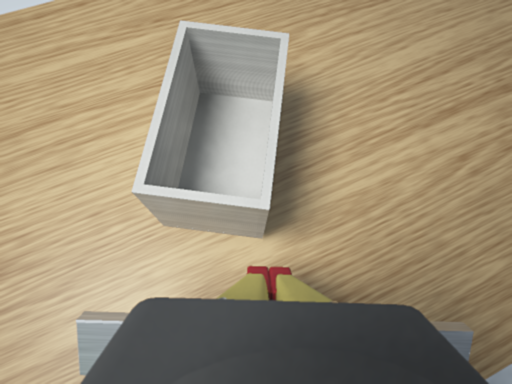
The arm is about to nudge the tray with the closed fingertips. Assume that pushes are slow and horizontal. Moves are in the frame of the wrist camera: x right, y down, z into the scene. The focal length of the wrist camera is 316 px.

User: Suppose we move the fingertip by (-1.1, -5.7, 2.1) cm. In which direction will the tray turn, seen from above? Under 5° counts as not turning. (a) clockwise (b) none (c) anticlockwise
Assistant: c
